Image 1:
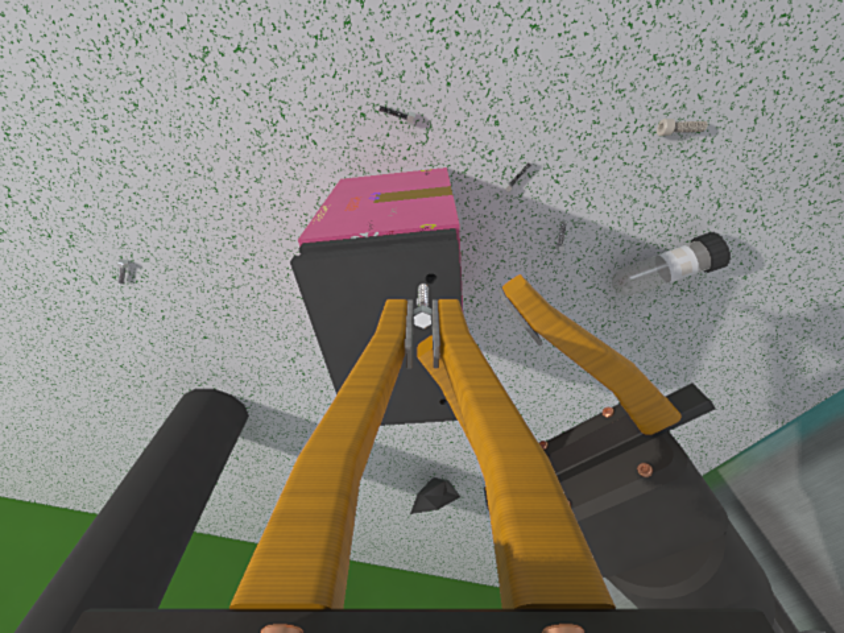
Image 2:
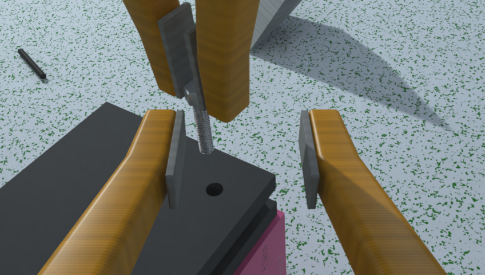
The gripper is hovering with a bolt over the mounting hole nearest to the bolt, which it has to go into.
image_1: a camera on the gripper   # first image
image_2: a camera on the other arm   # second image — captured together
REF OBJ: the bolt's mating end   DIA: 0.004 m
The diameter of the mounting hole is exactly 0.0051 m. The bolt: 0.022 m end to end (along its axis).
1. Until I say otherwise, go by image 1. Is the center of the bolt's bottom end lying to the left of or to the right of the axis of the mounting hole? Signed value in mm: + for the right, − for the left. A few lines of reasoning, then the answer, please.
Tip at (423, 288), mounting hole at (431, 278)
Gap along the axis ≈ 12.1 mm
Pushed straight in, it lands at (423, 273)
Its miss has a component of 7.9 px to the left
Scale that way ≈ 2.42 px/mm
Offset = 7.9 / 2.42 = 3.3 mm
Final answer: -3.3
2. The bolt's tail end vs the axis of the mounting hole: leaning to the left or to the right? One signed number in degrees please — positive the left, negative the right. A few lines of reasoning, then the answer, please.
Tip at (423, 288)
20 mm back along its center line: (422, 317)
If it were straight, that would be at (423, 318)
The difference has a component of 0.5 px to the left
At about 2.96 px/mm, that's 0.5 / 2.96 = 0.2 mm
Its tail end leans asin(0.2 / 20) = 1° that way, so its tip points to the right
Final answer: +1
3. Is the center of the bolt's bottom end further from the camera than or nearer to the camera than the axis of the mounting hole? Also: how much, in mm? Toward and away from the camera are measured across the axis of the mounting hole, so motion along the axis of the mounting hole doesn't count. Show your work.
Image 1: tip at (423, 288), mounting hole at (431, 278)
Image 2: tip at (206, 149), mounting hole at (214, 189)
Let g be the gap along the axis, d the offset away from image 1's camera, and s the offset to the right in image 1
s ≈ -3.3 mm
In image 1 it looks 3.5 mm out along the axis: 0.49 g + 0.87 d + 0.02 s = 3.5
In image 2 it looks 11.1 mm out along the axis: 0.65 g - 0.51 d - 0.56 s = 11.1
Solving: g = 12.1 mm, d = -2.7 mm
Final answer: 2.7 mm nearer
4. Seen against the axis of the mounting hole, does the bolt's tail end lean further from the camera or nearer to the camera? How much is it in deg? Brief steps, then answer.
Tip at (423, 288)
20 mm back along its center line: (422, 317)
If it were straight, that would be at (423, 318)
The difference has a component of 1.5 px nearer to the camera
At about 2.41 px/mm, that's 1.5 / 2.41 = 0.6 mm
Its tail end leans asin(0.6 / 20) = 2° that way, so its tip points further from the camera
Final answer: 2 degrees nearer
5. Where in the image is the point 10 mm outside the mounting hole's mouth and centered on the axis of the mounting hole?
(431, 291)
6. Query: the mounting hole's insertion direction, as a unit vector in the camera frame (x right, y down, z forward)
[0.00, -0.58, 0.81]
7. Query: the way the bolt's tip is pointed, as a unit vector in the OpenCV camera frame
[0.01, -0.56, 0.83]
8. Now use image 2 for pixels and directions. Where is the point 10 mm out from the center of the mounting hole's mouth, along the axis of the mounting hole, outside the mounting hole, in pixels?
(210, 165)
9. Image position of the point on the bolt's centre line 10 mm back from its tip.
(202, 122)
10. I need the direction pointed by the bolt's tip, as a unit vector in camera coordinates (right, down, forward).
[0.06, 0.74, 0.67]
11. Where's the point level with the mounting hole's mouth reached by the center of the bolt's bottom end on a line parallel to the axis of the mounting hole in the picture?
(211, 178)
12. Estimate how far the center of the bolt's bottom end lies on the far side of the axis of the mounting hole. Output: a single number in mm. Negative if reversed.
+4.2
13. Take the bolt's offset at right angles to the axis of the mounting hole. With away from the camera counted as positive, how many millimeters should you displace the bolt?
-4.2 mm
